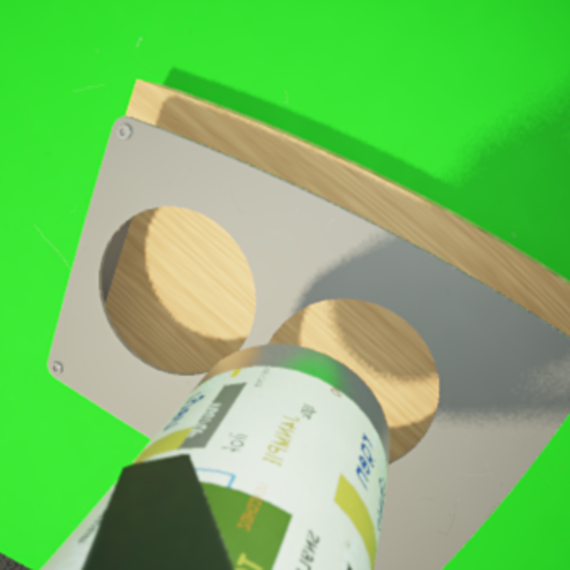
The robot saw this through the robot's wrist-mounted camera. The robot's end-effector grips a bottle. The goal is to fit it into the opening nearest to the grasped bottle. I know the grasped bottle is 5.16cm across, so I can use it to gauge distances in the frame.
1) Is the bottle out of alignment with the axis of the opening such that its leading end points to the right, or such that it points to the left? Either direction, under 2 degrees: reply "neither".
Left
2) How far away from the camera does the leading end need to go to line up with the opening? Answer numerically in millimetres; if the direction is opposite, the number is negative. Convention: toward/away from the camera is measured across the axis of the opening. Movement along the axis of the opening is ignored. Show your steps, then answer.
Leading end at (287, 437), opening at (346, 390)
Gap along the axis ≈ 42.8 mm
Pushed straight in, it lands at (322, 375)
Its miss has a component of 2.8 px nearer to the camera
Scale that way ≈ 2.89 px/mm
Offset = 2.8 / 2.89 = 1.0 mm
Answer: 1.0
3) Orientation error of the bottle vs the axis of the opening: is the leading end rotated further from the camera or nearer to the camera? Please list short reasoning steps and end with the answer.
If it were straight, the bottle would be seen about 32° from end-on
It's seen about 33° from end-on
Its tail end leans 33 - 32 = 1° further from the camera, so its leading end points nearer to the camera
Answer: Nearer
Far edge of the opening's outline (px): (310, 460)
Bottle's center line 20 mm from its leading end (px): (267, 483)
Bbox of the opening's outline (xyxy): [259, 299, 438, 471]
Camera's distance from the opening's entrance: 17.7 cm
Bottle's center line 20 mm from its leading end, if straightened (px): (262, 479)
